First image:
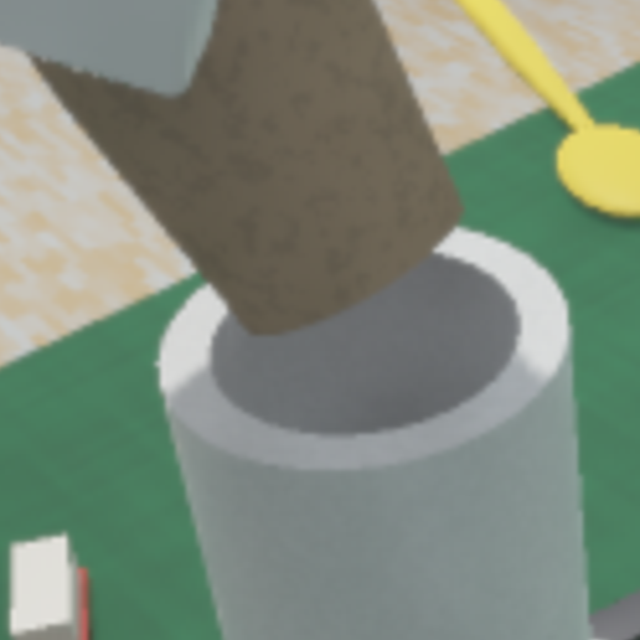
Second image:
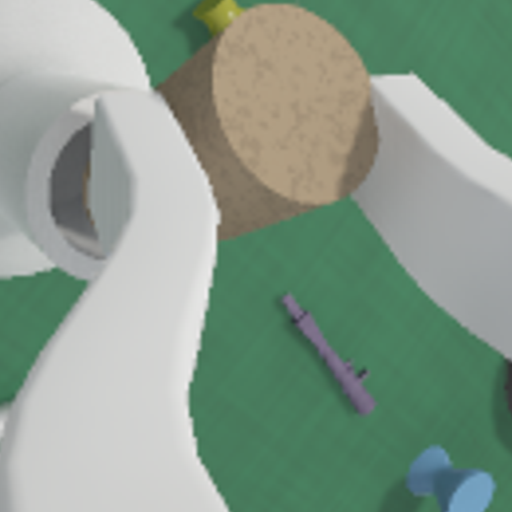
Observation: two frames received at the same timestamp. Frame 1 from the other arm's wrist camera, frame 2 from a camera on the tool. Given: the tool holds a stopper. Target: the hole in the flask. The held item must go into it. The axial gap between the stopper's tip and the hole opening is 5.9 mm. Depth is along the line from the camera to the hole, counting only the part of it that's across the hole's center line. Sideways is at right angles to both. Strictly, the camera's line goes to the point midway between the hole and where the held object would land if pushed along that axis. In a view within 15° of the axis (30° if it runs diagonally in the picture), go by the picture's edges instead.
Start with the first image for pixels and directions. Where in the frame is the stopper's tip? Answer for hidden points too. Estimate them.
x=353, y=263
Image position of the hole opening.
x=366, y=335
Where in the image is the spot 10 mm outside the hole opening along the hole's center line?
x=347, y=213
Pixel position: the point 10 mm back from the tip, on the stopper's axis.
x=276, y=136
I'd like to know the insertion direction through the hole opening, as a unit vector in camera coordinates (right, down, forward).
[0.02, 0.81, 0.59]
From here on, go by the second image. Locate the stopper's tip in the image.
x=137, y=195
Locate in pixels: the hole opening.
x=120, y=188
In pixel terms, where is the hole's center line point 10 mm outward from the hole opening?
x=147, y=202
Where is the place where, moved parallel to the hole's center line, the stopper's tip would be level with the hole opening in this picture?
x=122, y=186
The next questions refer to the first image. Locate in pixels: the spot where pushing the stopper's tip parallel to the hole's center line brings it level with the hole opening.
x=364, y=333
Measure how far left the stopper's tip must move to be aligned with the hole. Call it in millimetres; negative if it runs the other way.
0
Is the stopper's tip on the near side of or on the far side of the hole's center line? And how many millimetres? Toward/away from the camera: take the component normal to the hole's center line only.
0 mm
